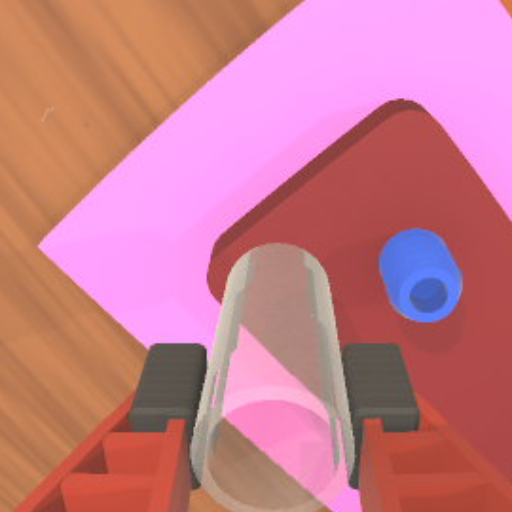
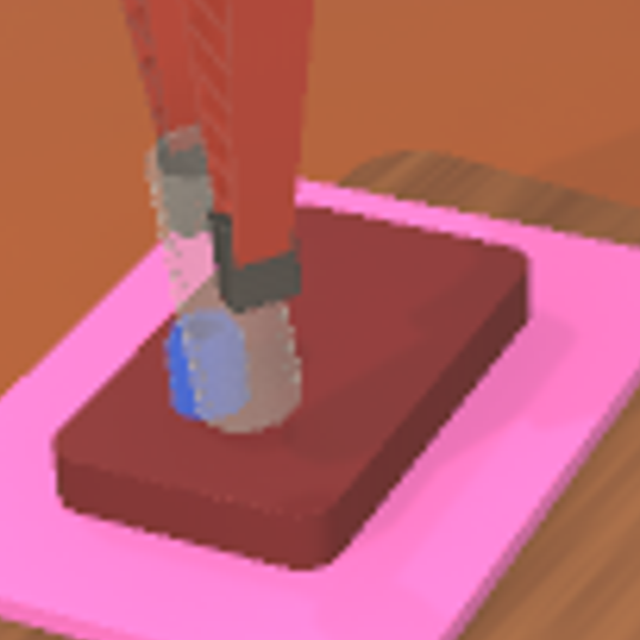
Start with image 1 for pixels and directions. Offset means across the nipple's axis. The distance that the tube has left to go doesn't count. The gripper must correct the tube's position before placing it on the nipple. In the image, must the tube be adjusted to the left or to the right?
To the right

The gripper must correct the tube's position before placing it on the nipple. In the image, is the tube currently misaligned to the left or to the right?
To the left

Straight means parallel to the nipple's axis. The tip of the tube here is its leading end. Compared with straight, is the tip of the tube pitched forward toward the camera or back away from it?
The tip is pitched back away from the camera.

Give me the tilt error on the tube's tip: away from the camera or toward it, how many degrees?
Away from the camera, 5°

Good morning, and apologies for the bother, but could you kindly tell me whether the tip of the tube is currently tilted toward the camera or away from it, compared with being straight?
Away

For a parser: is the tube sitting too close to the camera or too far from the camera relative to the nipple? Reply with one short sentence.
It is too close to the camera.

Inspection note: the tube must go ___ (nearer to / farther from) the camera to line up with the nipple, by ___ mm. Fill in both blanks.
Farther from, 7.1 mm

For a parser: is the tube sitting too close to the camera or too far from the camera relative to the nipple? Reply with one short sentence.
It is too close to the camera.
